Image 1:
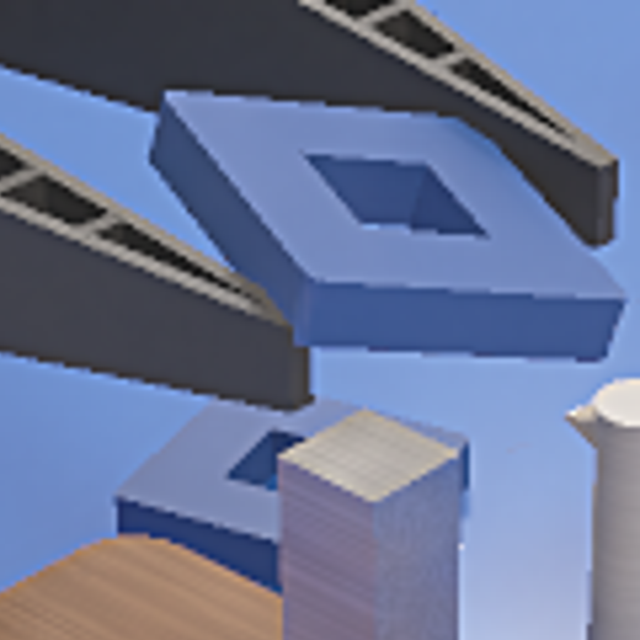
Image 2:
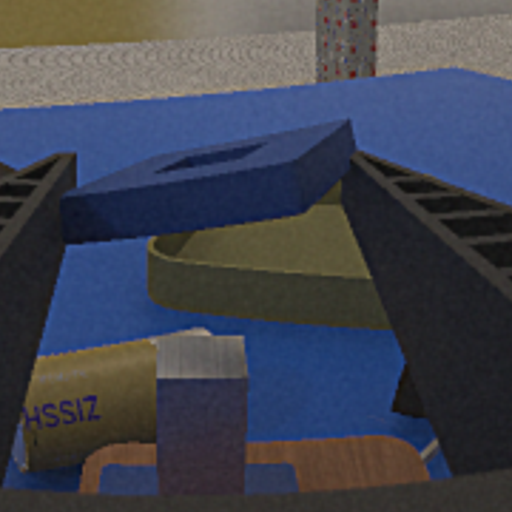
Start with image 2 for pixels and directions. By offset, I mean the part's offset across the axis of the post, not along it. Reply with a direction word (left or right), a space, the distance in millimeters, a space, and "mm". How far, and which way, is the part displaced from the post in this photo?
right 3 mm

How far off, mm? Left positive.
-3 mm

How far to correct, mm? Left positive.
3 mm

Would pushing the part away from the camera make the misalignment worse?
Yes

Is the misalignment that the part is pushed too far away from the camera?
Yes

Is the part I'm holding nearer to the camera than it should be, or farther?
It's farther than it should be.

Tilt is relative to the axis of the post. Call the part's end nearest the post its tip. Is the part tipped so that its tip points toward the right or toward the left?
Its tip points toward the right.

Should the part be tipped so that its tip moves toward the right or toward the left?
Its tip should move toward the left.

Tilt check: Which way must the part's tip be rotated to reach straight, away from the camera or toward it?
The tip must be rotated 10° away from the camera.

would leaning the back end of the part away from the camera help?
no
